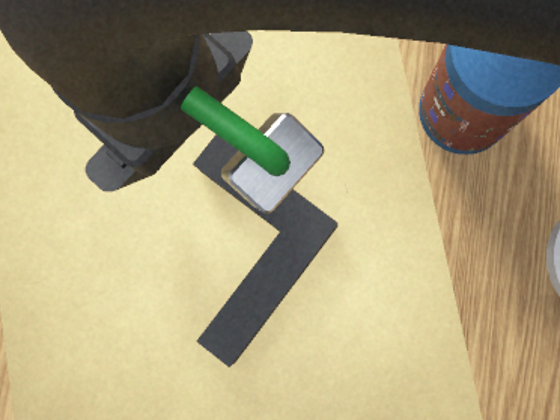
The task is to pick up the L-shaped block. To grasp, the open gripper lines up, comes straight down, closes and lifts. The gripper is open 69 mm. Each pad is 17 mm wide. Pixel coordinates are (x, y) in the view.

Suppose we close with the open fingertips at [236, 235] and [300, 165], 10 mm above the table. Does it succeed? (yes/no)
yes
